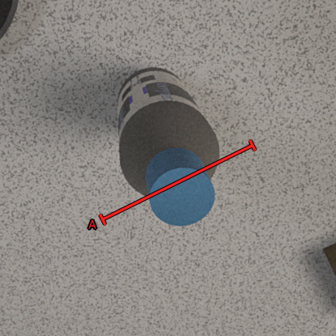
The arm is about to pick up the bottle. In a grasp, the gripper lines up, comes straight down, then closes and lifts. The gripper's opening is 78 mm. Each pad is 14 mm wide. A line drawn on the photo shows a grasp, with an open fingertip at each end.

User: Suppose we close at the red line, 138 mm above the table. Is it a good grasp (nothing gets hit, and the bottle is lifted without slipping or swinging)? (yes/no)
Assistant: yes
